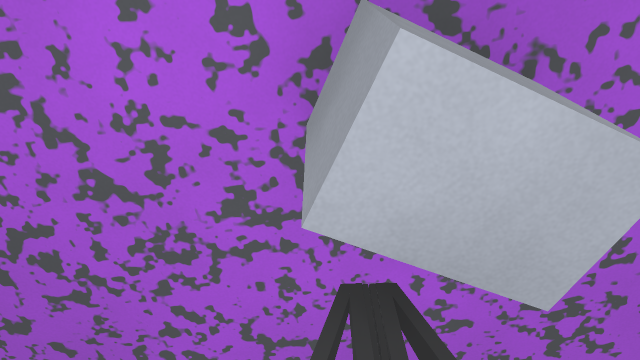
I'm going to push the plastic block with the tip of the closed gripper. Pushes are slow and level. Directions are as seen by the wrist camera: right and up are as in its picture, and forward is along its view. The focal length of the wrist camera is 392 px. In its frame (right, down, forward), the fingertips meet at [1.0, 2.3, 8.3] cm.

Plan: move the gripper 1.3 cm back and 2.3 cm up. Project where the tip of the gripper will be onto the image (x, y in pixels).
[377, 183]

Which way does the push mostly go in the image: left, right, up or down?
up

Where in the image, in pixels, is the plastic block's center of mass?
[445, 139]

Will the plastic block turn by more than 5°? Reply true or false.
true
